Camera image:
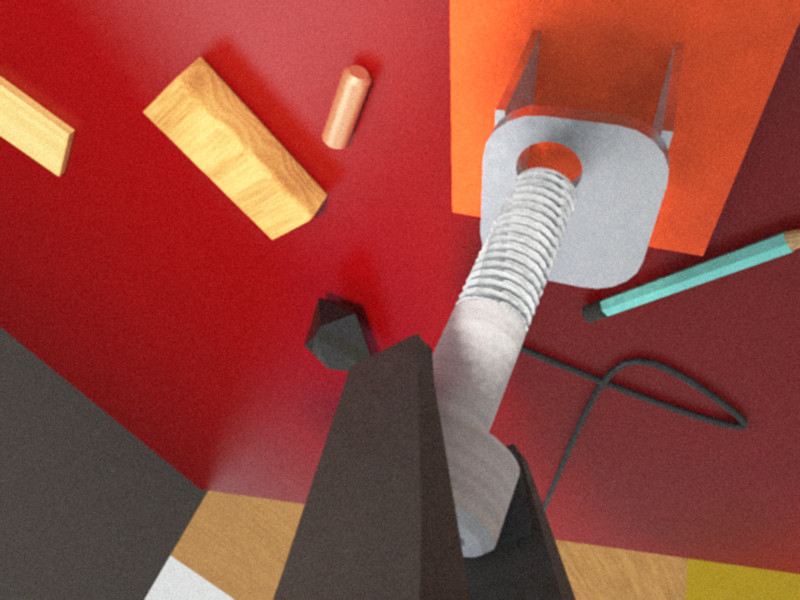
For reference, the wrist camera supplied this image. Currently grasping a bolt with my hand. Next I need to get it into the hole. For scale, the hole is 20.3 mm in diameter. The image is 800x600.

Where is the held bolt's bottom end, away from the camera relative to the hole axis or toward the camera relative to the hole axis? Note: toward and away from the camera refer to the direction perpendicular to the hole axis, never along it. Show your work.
Tip at [544, 191], hole at [548, 170]
Gap along the axis ≈ 9.5 mm
Pushed straight in, it lands at [550, 173]
Its miss has a component of 2.3 px away from the camera
Scale that way ≈ 2.68 px/mm
Offset = 2.3 / 2.68 = 0.9 mm
So: away
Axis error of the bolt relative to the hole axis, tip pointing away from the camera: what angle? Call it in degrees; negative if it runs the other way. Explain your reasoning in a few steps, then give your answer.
Tip at [544, 191]
50 mm back along its center line: [490, 319]
If it were straight, that would be at [505, 313]
The difference has a component of 11.4 px away from the camera
At about 2.5 px/mm, that's 11.4 / 2.5 = 4.6 mm
Its rear end leans asin(4.6 / 50) = 5° that way, so its tip points toward the camera
So: -5
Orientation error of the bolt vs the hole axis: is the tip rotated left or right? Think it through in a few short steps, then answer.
Tip at [544, 191]
50 mm back along its center line: [490, 319]
If it were straight, that would be at [505, 313]
The difference has a component of 12.5 px left
At about 3.99 px/mm, that's 12.5 / 3.99 = 3.1 mm
Its rear end leans asin(3.1 / 50) = 4° that way, so its tip points right
So: right
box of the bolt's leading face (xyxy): [515, 168, 575, 214]
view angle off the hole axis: 37°
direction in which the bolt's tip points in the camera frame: [0.40, -0.75, 0.52]
